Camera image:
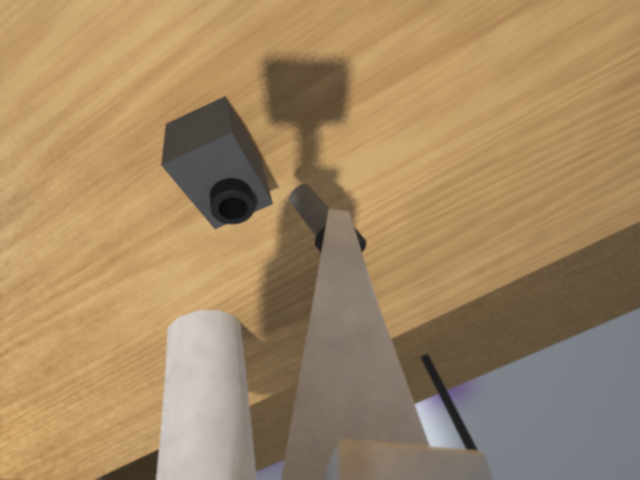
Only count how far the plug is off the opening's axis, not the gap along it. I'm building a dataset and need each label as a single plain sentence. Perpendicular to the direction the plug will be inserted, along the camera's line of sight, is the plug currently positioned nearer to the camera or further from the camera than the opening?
It is positioned nearer to the camera.

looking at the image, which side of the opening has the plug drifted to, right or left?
right

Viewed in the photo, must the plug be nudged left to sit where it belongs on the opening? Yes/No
Yes

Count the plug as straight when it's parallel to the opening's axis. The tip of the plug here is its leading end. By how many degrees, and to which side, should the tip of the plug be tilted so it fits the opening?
19° to the right

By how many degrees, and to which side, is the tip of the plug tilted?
19° to the left

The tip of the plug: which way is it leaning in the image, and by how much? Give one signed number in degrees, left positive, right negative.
19°

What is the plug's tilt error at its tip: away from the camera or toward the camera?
The tip is off by 14° toward the camera.

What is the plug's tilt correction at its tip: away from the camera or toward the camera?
The tip needs 14° away from the camera.
